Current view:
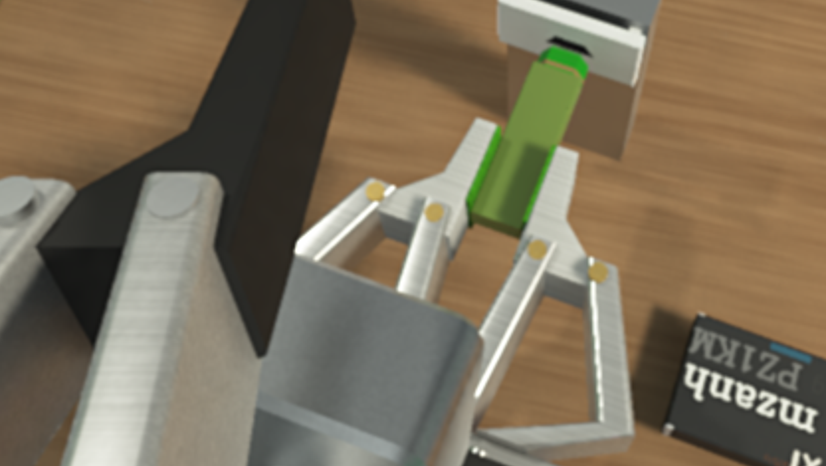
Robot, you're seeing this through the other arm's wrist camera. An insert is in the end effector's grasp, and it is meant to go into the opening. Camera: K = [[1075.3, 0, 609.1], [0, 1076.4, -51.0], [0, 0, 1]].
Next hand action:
It's lined up and straight, so push it straight in.
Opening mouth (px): [569, 45]
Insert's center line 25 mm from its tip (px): [533, 134]
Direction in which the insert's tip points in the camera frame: [0.32, -0.78, 0.53]
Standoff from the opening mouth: 3 mm
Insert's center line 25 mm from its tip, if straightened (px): [533, 134]
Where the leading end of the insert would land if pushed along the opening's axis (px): [569, 45]
